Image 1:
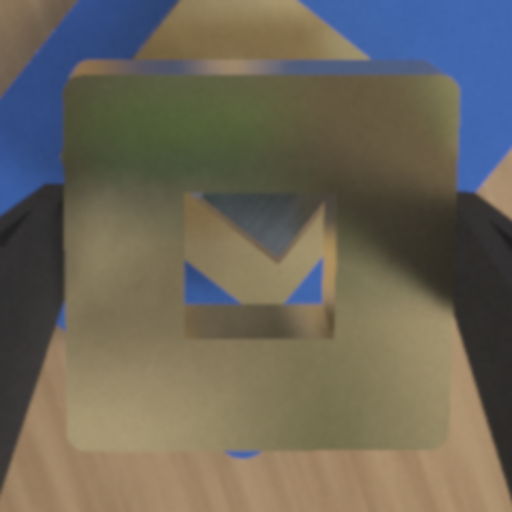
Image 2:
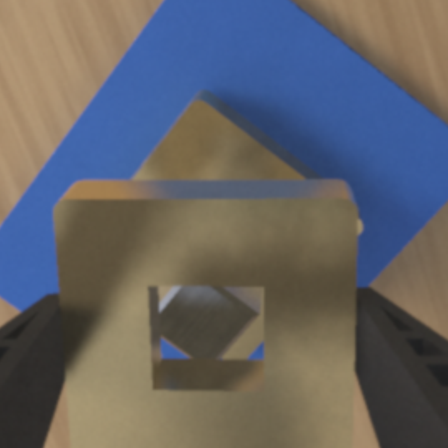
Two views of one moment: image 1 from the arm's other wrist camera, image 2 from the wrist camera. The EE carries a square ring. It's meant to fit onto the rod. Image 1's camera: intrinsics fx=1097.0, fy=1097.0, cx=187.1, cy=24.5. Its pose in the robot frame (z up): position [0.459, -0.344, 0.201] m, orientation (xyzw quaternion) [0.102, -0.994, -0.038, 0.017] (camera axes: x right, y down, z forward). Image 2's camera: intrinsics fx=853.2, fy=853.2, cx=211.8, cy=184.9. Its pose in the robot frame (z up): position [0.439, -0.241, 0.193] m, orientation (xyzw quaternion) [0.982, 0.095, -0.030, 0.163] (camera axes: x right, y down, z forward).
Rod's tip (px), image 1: (271, 188)
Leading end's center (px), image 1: (253, 237)
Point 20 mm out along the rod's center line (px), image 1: (288, 228)
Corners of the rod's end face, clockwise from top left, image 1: (263, 119), (340, 180), (278, 257), (200, 197)
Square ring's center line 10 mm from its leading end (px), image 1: (259, 263)
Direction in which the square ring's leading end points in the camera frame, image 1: [-0.01, -0.13, 0.99]
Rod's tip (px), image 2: (199, 321)
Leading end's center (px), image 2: (211, 310)
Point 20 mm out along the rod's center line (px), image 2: (186, 380)
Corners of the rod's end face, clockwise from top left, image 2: (192, 273), (252, 317), (207, 368), (148, 326)
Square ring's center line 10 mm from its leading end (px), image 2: (207, 336)
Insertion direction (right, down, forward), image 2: [0.09, -0.31, 0.95]
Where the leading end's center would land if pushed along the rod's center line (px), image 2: (214, 296)
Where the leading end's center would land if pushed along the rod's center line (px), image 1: (250, 225)
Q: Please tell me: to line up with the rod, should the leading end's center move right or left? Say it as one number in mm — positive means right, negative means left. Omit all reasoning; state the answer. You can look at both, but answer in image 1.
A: 2.8
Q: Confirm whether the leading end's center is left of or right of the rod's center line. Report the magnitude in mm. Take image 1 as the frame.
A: Left, 2.8 mm
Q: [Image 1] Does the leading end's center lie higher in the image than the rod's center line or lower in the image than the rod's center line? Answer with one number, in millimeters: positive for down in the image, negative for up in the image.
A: 5.1
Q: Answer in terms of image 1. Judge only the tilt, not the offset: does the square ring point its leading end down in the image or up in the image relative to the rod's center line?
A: Up
